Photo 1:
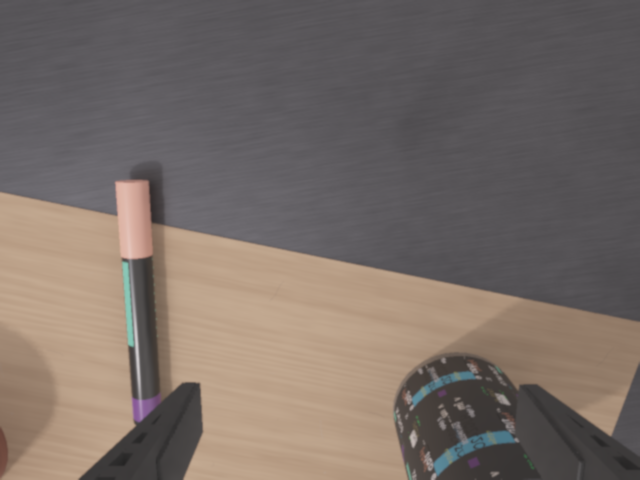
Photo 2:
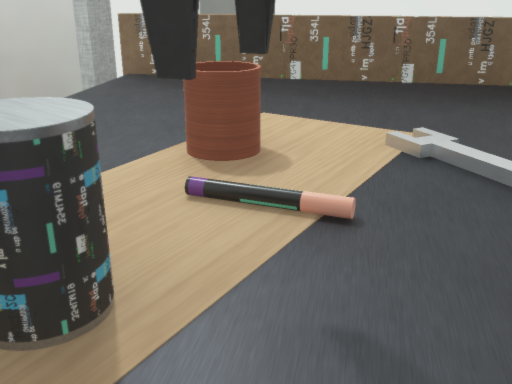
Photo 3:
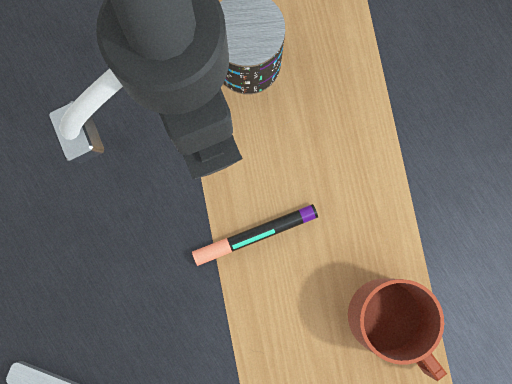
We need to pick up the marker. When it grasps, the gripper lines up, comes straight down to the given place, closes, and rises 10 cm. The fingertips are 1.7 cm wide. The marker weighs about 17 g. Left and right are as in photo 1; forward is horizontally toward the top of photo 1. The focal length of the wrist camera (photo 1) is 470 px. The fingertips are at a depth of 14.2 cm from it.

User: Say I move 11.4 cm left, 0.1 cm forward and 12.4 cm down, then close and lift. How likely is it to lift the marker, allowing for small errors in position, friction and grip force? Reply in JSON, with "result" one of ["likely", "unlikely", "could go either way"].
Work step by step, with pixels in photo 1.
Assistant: Open fingertips: (57, 281) and (225, 282)
Their height above the table: 0.4 cm
Way in: clear.
The fingers overlap it by 1.2 cm from their tips.
Width at the pads: 1.5 cm
Once gripped, the pads press on it head-on.
Weight: about 17 g
Center of mass: (140, 306), 1.3 cm horizontally from the middle of where it's gripped
The pads can hold that.
Answer: {"result": "likely"}

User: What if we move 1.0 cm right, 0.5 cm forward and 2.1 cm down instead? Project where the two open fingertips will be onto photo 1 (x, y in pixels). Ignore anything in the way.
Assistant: (244, 359) and (521, 360)

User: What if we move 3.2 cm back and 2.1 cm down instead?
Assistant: (221, 454) and (485, 456)

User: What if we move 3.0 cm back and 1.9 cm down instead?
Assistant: (220, 454) and (488, 456)
